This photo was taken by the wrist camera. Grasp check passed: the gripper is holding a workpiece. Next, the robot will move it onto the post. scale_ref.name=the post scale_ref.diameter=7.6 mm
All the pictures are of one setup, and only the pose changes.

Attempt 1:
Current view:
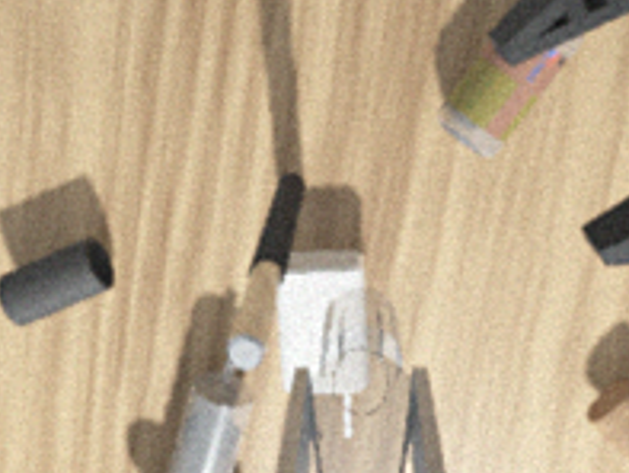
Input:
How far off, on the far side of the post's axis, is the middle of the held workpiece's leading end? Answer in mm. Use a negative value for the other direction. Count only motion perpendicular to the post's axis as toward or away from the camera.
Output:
-10
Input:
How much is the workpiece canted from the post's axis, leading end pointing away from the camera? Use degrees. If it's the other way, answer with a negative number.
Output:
0

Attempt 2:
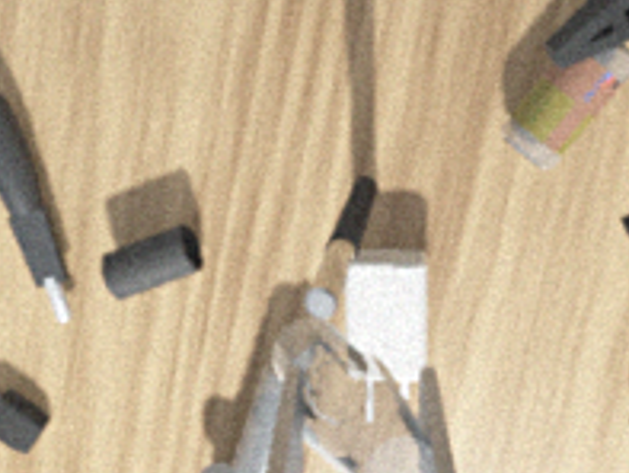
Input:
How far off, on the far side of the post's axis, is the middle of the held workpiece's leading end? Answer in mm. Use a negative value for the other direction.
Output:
-2
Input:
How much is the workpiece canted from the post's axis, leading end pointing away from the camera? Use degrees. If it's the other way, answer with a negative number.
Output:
15

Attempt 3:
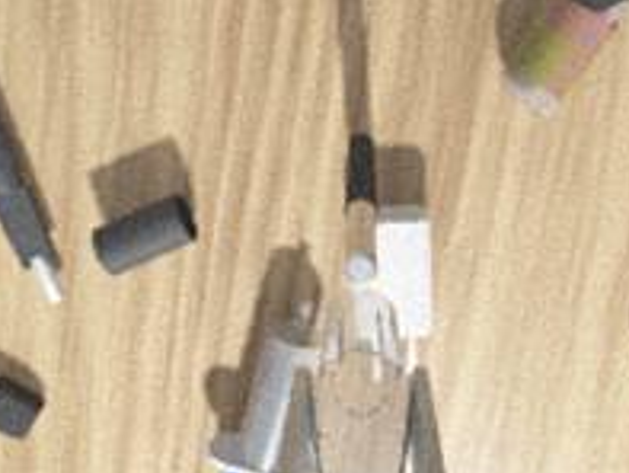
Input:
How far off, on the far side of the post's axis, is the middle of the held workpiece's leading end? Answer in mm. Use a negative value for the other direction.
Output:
0
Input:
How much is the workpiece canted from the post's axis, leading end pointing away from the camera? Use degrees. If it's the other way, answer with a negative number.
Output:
0

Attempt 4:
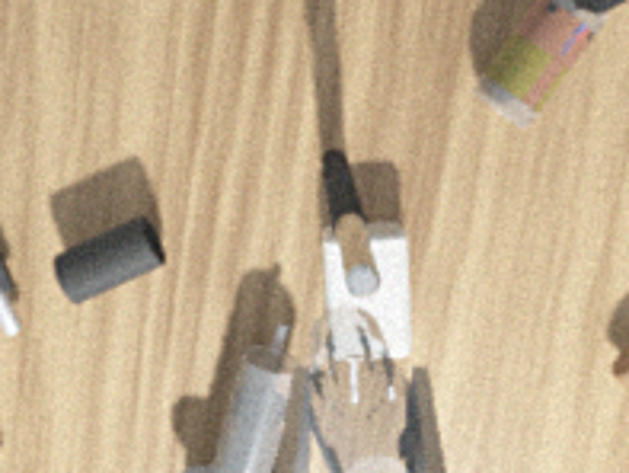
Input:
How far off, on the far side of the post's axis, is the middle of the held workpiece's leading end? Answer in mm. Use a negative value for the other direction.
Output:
4
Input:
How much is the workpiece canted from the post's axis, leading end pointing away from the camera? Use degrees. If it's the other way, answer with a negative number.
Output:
5

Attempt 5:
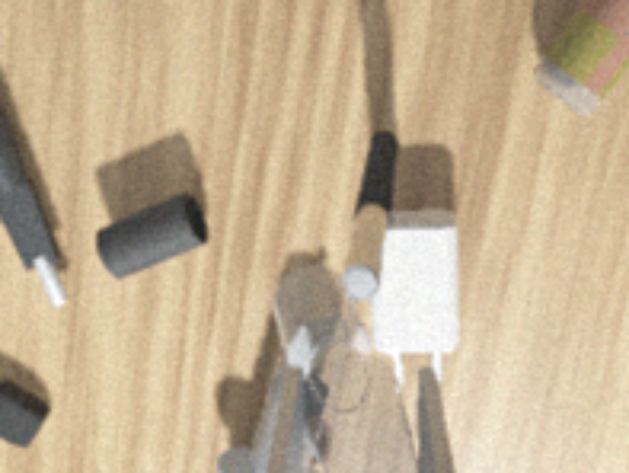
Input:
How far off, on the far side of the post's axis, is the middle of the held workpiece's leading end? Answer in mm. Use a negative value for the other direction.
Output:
2
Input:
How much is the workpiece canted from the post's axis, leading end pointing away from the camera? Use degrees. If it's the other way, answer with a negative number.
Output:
-6
